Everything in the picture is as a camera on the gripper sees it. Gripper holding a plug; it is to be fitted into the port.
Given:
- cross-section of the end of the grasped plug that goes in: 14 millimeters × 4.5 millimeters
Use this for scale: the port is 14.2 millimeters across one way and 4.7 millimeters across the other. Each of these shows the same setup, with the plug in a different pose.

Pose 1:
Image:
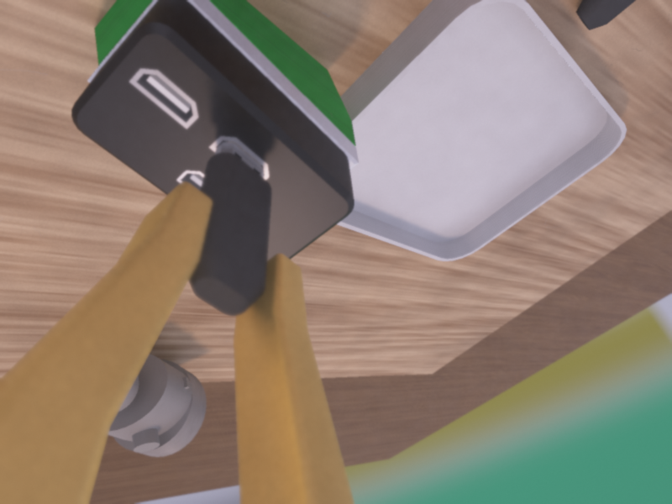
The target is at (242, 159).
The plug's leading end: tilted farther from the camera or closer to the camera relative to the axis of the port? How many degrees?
0°

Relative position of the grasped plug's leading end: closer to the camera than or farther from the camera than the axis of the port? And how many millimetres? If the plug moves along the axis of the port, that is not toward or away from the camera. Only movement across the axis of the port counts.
farther, 0.1 mm

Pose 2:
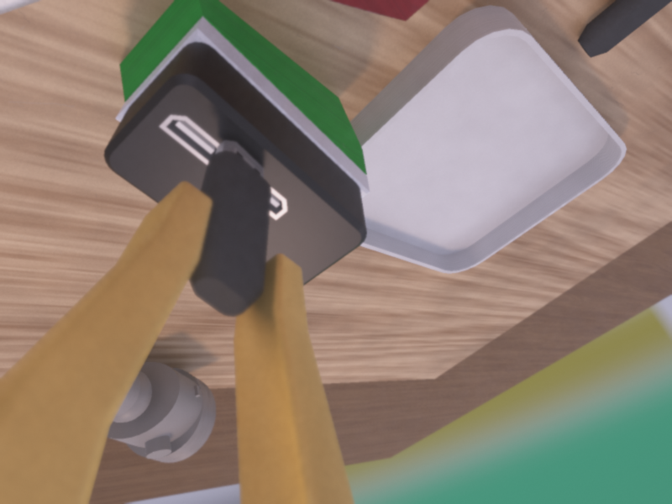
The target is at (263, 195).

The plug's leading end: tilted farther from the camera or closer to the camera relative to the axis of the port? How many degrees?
0°

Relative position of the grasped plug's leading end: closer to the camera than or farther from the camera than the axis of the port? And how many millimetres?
closer, 11.2 mm

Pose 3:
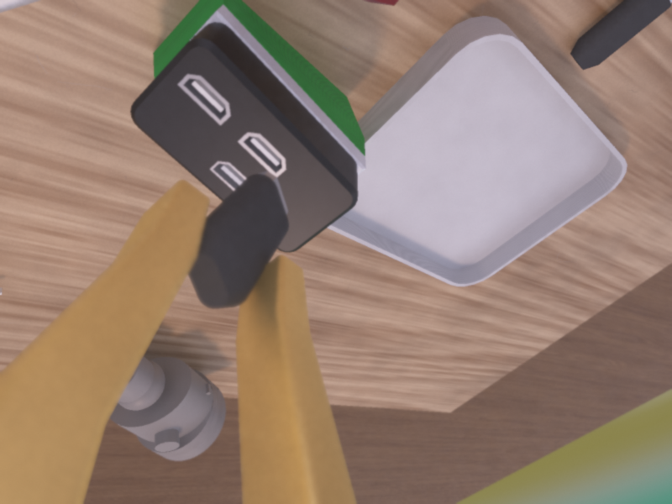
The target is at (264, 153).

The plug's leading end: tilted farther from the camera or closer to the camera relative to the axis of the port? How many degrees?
farther, 7°

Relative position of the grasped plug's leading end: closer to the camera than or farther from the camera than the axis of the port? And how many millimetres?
closer, 2.3 mm

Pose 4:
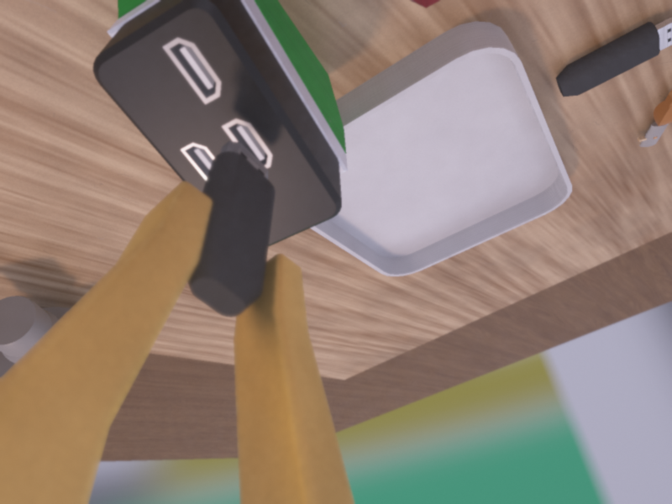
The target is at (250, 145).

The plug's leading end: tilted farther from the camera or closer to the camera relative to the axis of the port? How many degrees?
0°

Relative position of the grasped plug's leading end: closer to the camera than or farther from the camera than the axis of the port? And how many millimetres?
farther, 0.1 mm

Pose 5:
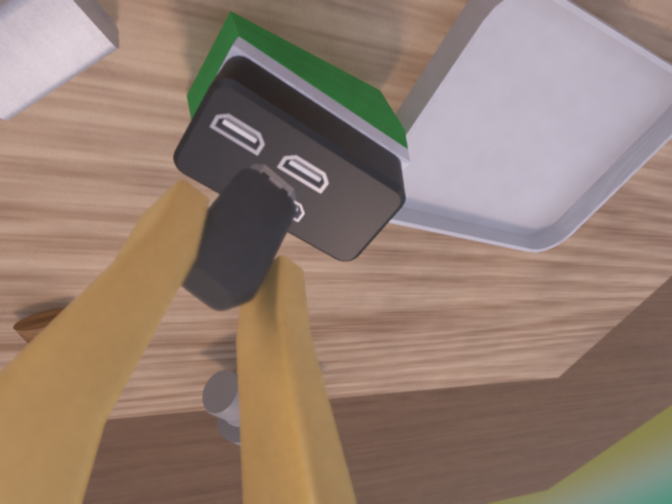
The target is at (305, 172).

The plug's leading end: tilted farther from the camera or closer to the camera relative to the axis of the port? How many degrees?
farther, 3°

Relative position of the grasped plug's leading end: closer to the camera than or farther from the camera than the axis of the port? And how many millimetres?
closer, 9.3 mm
